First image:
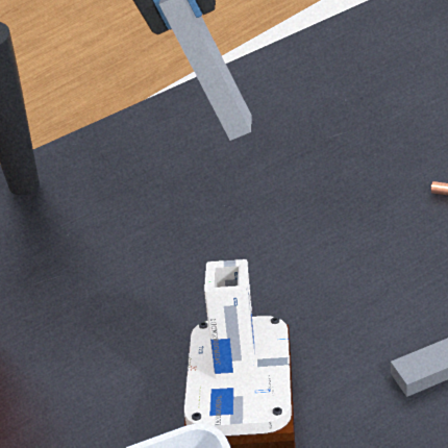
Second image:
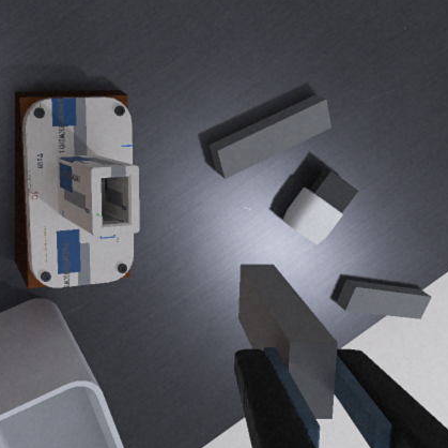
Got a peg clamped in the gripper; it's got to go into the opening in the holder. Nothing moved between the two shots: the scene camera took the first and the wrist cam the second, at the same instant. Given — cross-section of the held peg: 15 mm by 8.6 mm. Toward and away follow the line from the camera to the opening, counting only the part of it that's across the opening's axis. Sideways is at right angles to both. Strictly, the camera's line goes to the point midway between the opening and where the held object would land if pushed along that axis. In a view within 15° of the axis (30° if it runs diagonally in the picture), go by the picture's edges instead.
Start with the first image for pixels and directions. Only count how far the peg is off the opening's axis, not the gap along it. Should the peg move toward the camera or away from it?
away

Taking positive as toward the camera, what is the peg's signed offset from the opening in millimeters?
+15.1 mm

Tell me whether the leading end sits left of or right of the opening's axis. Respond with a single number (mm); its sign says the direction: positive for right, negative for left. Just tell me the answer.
11.5

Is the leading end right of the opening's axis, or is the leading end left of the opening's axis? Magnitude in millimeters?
11.5 mm right

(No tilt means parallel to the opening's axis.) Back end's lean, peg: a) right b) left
b

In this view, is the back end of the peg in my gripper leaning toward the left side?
Yes

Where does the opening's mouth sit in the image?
[226, 275]

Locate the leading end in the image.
[241, 127]

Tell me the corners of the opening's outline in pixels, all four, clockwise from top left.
[215, 265], [238, 264], [237, 285], [213, 286]

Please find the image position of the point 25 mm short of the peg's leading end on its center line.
[212, 71]

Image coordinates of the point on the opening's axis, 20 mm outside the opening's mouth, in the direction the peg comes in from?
[221, 234]

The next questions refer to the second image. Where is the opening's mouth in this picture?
[115, 200]

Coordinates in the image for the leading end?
[255, 291]

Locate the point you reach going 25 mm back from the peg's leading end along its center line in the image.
[275, 322]

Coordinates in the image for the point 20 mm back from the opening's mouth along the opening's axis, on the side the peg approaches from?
[136, 209]

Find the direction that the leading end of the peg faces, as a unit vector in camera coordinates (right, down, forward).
[0.00, -0.21, 0.98]

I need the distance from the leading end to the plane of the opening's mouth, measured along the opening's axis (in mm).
73.7

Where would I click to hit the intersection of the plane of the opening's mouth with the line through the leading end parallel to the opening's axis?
[149, 238]

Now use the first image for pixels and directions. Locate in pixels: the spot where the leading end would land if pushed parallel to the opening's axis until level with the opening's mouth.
[255, 292]
